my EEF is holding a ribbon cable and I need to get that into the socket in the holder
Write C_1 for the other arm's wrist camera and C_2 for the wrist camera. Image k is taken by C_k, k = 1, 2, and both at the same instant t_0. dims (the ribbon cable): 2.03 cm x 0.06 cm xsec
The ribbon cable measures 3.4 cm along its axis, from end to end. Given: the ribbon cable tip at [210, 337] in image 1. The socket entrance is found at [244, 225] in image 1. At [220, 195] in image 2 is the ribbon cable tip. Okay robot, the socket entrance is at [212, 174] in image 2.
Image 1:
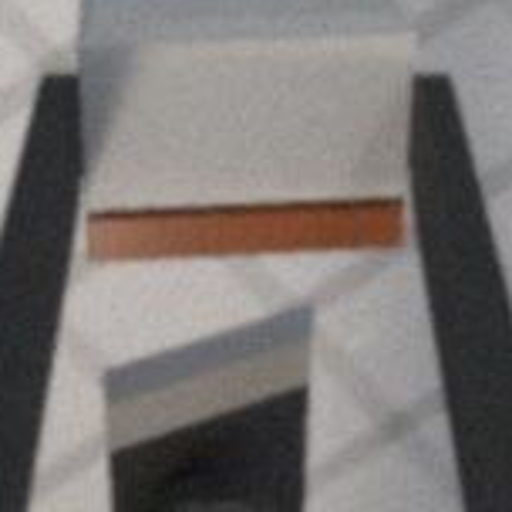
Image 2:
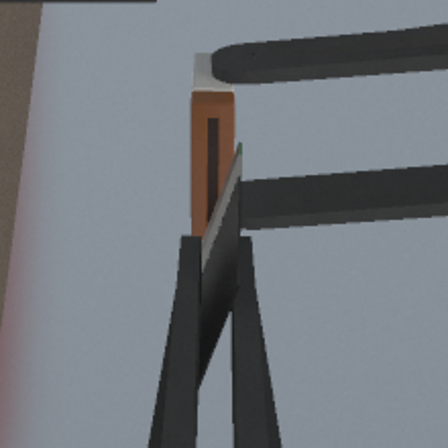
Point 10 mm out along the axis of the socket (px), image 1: [243, 310]
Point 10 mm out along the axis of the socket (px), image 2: [211, 207]
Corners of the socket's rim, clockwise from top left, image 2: [207, 119], [218, 119], [217, 227], [207, 227]
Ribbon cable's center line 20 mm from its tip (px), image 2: [216, 277]
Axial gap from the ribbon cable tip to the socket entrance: 0.0116 m
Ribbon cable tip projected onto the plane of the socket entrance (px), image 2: [220, 158]
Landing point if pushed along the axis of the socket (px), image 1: [209, 239]
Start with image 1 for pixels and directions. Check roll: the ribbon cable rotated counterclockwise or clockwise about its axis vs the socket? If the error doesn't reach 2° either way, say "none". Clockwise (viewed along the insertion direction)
Clockwise
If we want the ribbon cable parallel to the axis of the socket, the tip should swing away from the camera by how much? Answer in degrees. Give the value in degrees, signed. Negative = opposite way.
+2
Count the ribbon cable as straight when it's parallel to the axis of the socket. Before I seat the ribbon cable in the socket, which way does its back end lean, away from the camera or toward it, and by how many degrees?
Away from the camera, by 2 degrees.
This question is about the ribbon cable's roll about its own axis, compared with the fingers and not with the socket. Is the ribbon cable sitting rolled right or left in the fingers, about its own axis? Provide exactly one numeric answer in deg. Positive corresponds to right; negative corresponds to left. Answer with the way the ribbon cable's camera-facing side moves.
+17
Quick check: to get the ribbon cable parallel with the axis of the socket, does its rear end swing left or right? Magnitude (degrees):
0°
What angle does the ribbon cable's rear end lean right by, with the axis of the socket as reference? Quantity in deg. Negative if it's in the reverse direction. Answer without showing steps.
0
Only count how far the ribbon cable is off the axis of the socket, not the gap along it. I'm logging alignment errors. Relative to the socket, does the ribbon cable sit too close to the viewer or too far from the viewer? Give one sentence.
It sits too close to the viewer.
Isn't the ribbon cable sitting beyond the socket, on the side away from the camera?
No
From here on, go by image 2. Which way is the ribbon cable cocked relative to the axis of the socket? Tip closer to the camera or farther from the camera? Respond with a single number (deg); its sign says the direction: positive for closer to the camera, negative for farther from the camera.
0
